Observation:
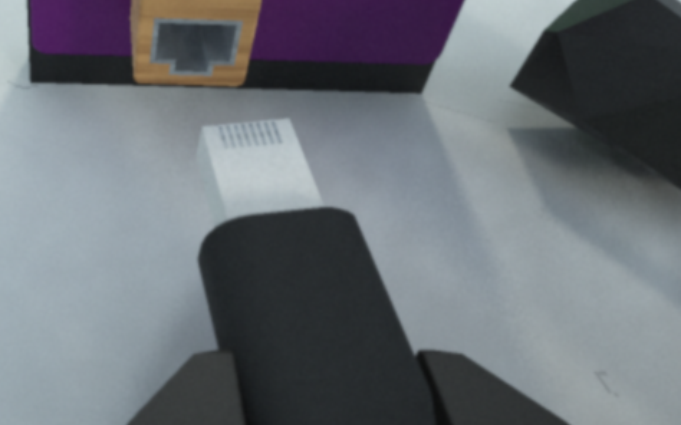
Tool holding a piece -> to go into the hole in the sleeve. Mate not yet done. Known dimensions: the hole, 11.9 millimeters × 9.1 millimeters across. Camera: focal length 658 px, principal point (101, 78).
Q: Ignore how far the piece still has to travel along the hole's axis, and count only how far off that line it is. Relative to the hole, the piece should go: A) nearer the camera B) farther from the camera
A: A
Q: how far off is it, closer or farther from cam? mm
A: farther, 2.2 mm
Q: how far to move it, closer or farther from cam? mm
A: closer, 2.2 mm
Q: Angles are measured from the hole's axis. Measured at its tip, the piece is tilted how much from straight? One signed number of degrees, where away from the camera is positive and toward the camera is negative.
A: -11°
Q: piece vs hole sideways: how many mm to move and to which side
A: 3.5 mm, left
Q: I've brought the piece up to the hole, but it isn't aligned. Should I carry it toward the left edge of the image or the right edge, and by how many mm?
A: The left edge, 3.5 mm
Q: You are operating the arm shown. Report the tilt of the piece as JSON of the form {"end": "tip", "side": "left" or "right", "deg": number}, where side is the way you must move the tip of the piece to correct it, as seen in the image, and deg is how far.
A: {"end": "tip", "side": "right", "deg": 4}
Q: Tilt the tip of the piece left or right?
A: Right
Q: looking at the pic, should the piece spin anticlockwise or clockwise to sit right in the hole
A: clockwise
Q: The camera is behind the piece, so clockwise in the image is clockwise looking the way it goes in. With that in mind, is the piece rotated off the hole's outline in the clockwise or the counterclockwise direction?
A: It's rotated off in the counterclockwise direction.
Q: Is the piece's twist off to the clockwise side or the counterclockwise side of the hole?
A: counterclockwise
